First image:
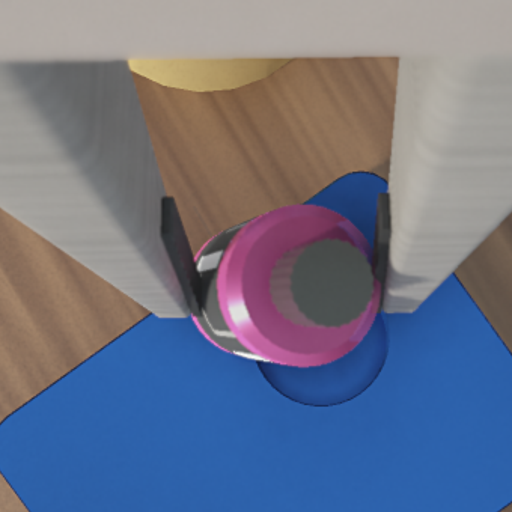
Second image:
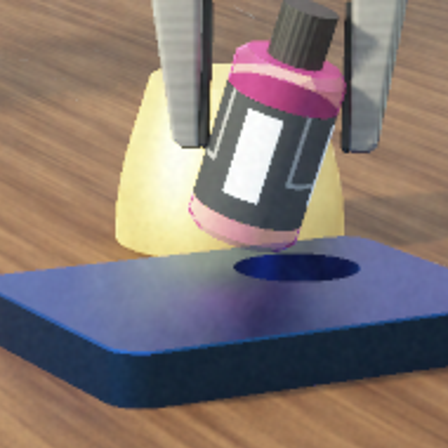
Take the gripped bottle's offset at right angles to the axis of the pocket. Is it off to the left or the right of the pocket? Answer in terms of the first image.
left
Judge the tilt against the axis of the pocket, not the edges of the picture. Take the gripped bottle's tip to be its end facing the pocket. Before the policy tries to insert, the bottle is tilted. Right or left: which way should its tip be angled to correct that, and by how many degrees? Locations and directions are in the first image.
Right, 17 degrees
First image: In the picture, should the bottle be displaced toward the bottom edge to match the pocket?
Yes
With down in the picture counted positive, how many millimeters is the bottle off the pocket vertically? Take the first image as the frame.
-9 mm
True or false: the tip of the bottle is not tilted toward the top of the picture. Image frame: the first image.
False
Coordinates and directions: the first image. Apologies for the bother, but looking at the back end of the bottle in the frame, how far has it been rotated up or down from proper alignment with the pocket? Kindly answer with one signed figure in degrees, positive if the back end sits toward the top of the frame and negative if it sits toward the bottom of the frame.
-4°
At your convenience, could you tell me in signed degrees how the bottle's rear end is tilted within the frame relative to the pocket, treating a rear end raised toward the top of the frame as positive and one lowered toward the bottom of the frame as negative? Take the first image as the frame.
-4°
